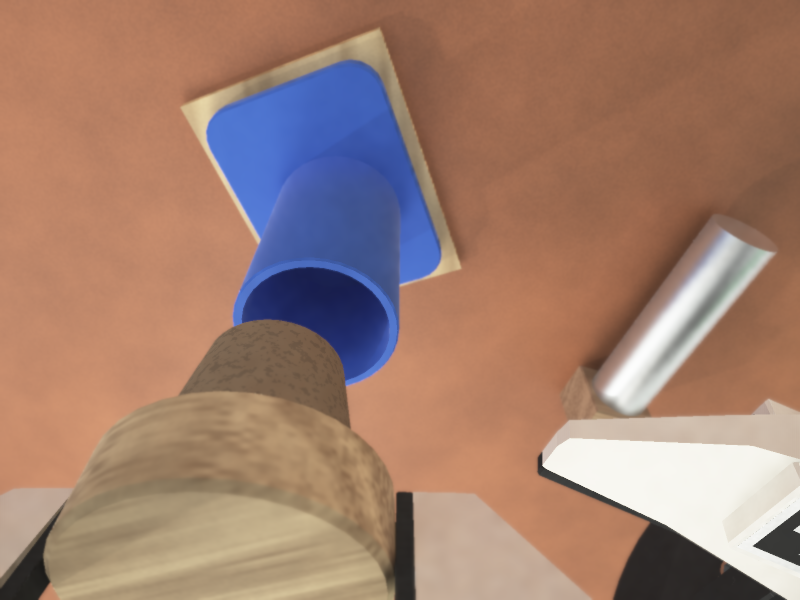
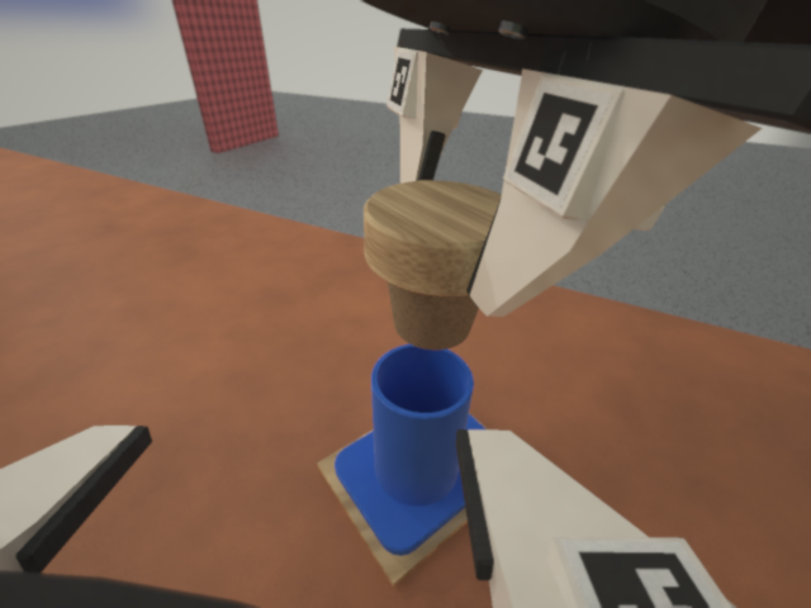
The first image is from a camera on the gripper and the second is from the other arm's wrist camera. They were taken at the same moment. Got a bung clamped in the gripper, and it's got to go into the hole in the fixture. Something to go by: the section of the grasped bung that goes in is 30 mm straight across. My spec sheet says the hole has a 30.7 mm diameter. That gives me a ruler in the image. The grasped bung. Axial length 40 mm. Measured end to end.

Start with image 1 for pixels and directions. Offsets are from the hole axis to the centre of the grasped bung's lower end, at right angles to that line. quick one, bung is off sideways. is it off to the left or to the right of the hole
to the left
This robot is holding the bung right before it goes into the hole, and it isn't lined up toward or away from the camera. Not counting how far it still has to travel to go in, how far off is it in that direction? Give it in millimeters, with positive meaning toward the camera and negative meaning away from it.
+2.7 mm
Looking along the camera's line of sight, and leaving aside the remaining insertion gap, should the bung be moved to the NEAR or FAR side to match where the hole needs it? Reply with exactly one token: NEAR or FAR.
FAR
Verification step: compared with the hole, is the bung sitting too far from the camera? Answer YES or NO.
NO
